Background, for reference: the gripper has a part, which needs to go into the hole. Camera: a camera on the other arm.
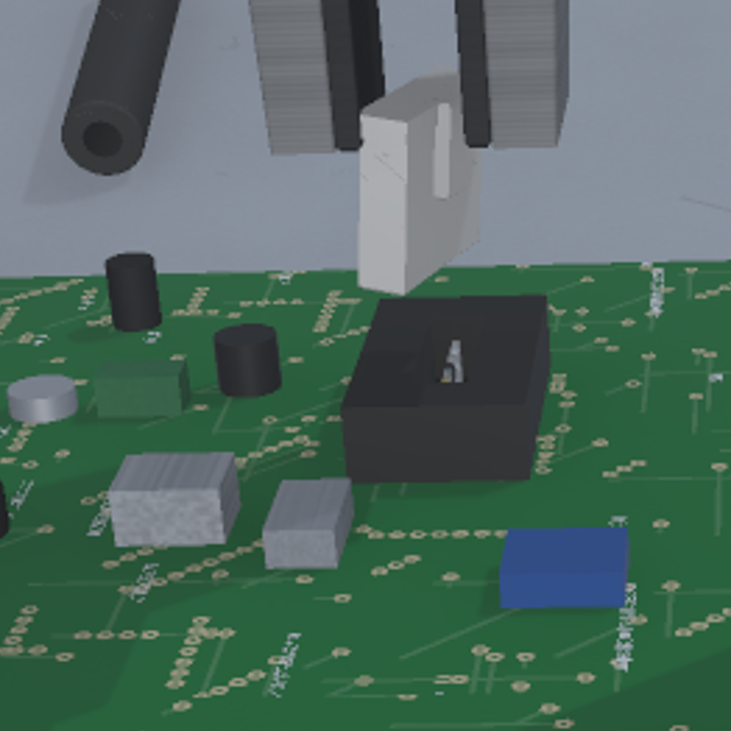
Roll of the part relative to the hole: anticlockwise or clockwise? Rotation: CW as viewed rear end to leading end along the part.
Clockwise

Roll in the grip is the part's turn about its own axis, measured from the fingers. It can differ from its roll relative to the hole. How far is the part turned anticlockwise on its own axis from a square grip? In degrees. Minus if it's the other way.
-17.7
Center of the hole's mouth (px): (448, 348)

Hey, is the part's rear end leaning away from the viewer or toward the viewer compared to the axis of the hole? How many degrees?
Toward, 0.8 deg

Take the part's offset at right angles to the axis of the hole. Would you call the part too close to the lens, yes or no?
Yes

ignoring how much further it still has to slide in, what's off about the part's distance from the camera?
it's too close
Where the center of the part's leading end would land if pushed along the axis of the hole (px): (428, 364)
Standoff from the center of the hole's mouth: 9.7 mm
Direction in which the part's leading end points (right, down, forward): [-0.06, 0.87, 0.48]
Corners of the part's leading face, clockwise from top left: (358, 289), (435, 235), (478, 242), (404, 297)
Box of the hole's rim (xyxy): [410, 315, 484, 383]
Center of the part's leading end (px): (420, 265)
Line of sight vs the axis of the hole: 69.7 deg
